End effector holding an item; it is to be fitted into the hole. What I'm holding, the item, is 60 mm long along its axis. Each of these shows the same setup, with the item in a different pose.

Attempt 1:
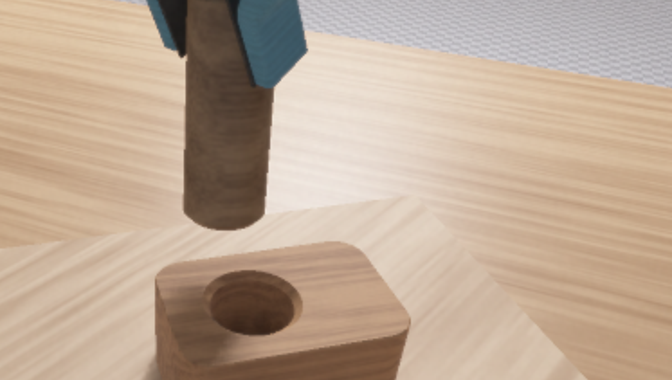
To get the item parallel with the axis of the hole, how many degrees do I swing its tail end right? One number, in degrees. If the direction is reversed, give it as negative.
1
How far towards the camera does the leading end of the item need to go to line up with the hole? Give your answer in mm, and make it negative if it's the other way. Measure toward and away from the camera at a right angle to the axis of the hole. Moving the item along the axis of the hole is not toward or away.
17
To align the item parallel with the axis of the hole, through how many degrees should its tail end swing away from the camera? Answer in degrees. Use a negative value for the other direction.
-9
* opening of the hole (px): [252, 301]
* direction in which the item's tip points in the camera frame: [-0.01, 0.89, 0.46]

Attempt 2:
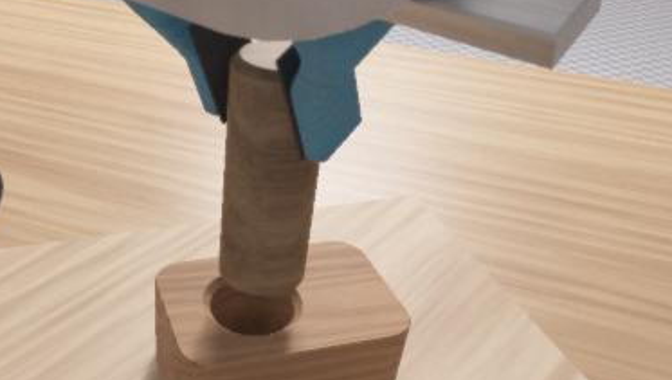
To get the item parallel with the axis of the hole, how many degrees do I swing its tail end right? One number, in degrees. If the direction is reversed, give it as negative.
0
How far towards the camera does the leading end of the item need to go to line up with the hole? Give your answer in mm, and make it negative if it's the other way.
2
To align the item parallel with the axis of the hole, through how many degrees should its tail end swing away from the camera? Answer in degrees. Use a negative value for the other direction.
-1
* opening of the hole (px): [252, 301]
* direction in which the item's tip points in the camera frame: [-0.01, 0.82, 0.58]

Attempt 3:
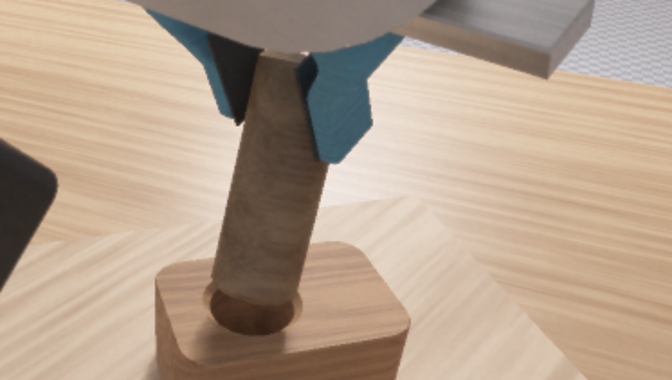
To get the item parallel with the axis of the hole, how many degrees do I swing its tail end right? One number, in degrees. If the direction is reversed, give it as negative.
-7
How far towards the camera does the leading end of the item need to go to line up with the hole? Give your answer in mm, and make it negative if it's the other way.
-4
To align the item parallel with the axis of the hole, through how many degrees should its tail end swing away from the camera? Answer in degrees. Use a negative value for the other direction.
-22
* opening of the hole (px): [252, 301]
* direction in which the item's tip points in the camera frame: [-0.19, 0.95, 0.26]

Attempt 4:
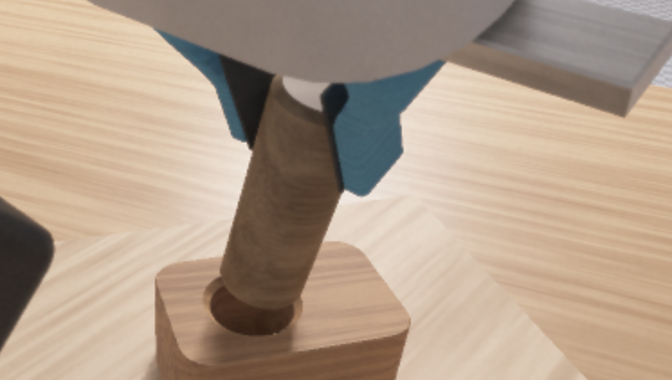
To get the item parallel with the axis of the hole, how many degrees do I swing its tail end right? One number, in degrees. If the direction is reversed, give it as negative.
-9
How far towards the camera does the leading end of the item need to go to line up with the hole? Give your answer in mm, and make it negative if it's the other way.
2
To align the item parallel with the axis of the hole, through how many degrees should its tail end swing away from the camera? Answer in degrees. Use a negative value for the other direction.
7
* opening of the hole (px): [252, 301]
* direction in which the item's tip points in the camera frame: [-0.14, 0.70, 0.70]

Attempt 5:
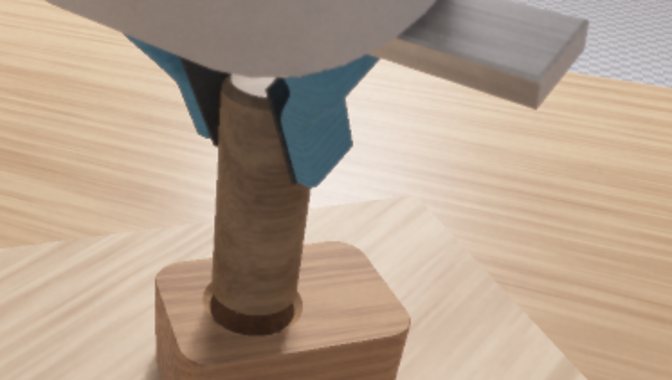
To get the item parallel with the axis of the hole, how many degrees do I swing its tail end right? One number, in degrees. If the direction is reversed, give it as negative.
0
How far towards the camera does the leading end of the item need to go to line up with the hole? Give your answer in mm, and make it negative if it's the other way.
0
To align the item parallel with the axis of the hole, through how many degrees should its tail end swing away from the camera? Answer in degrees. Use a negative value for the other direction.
0
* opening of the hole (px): [252, 301]
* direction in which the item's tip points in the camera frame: [-0.01, 0.80, 0.59]

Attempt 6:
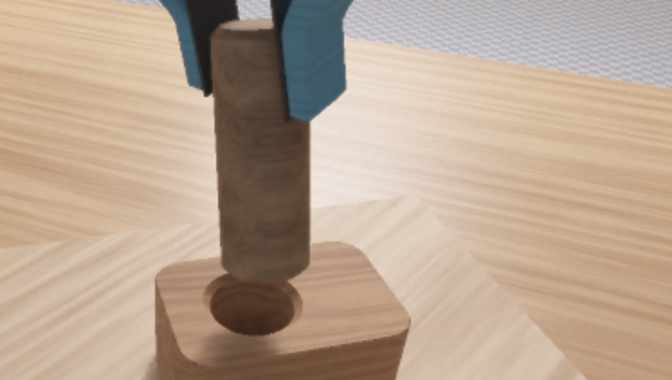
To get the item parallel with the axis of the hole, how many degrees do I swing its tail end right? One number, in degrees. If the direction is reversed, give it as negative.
6
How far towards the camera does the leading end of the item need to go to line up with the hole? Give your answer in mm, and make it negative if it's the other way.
-2
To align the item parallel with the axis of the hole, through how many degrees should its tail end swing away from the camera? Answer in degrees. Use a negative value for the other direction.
-12
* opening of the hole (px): [252, 301]
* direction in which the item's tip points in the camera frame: [0.07, 0.91, 0.40]

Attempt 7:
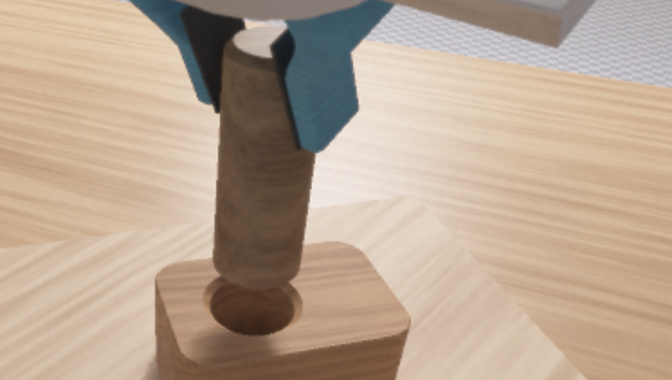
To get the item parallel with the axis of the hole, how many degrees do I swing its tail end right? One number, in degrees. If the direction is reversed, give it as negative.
0
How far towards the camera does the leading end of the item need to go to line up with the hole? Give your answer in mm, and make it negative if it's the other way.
0
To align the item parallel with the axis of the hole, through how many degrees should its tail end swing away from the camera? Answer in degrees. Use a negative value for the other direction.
0
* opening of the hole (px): [252, 301]
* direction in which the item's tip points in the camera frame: [-0.01, 0.80, 0.60]

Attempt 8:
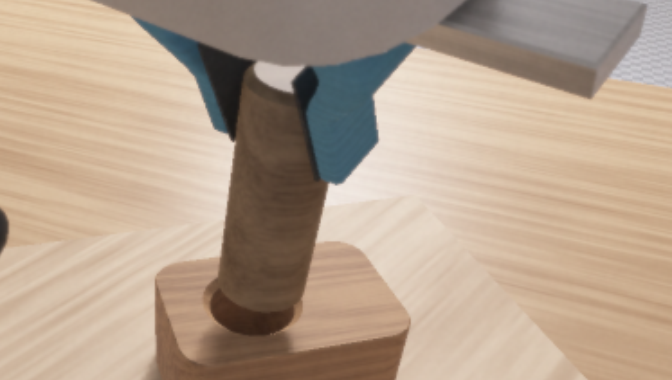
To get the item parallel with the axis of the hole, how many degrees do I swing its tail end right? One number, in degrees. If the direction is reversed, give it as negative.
-3
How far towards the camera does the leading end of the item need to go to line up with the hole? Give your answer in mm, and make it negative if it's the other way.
-2
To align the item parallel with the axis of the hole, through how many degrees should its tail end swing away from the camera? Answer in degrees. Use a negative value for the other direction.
2
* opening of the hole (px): [252, 301]
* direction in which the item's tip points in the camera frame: [-0.06, 0.77, 0.63]
